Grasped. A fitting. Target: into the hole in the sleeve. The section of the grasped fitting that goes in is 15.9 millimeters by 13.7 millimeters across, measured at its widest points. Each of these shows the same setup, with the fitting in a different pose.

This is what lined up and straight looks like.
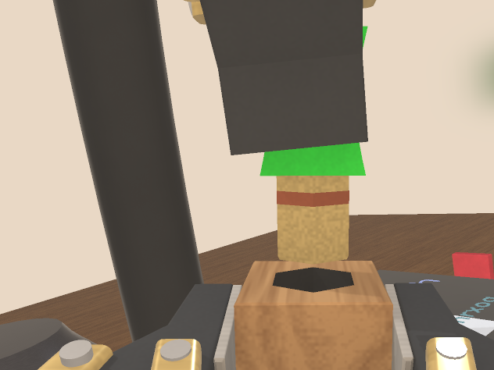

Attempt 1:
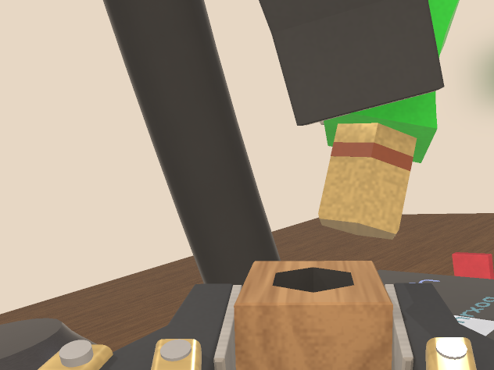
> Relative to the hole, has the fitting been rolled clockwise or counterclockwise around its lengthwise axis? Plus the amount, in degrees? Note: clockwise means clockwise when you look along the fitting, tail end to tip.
6.8 degrees clockwise

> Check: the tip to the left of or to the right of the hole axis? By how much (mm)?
8.2 mm right

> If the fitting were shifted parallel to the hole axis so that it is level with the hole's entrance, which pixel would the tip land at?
(356, 298)

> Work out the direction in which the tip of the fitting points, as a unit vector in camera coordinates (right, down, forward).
[-0.21, 0.97, -0.14]

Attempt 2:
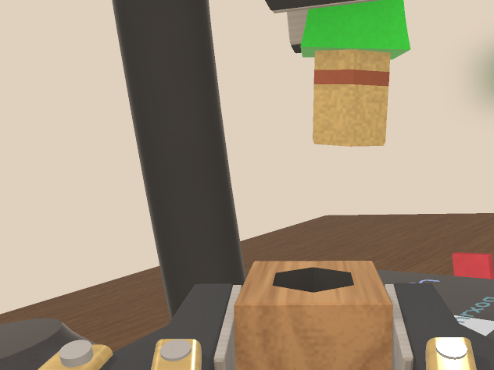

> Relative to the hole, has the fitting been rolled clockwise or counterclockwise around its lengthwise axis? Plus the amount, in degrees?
0.1 degrees counterclockwise

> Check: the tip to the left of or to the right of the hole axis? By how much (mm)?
6.8 mm right

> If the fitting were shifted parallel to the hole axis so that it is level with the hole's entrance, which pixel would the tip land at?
(346, 277)

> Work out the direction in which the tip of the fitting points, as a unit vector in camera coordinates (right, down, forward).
[-0.03, 0.97, 0.22]

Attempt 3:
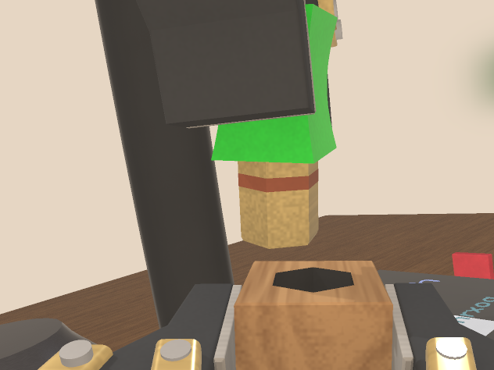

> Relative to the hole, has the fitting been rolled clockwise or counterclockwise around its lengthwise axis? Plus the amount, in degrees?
13.5 degrees clockwise

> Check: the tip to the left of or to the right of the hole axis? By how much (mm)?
6.5 mm left

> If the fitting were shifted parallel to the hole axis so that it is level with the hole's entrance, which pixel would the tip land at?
(281, 278)

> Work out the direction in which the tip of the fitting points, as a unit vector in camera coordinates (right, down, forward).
[0.00, 0.96, 0.27]

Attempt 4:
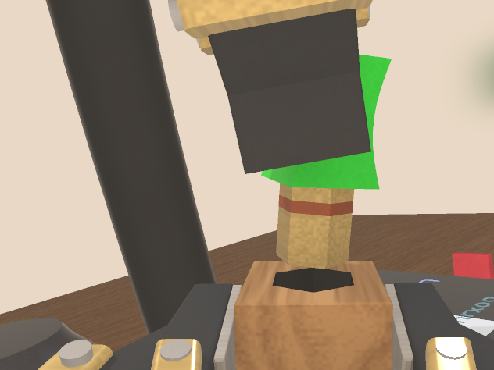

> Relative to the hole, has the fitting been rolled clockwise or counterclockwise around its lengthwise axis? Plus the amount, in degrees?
21.2 degrees counterclockwise

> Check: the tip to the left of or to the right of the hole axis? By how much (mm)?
0.3 mm left

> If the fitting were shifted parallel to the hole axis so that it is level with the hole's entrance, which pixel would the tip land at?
(311, 269)

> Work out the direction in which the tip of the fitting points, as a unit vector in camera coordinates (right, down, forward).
[-0.07, 0.98, 0.18]
